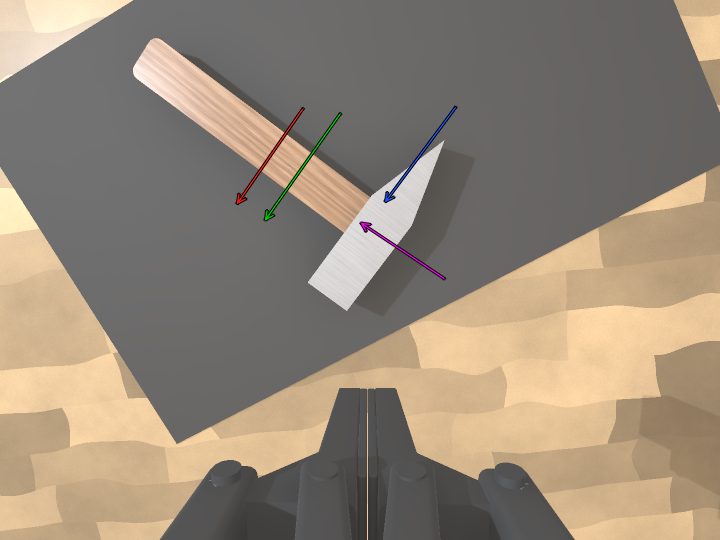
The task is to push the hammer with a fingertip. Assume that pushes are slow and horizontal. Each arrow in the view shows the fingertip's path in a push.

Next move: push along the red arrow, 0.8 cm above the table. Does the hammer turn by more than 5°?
Yes.
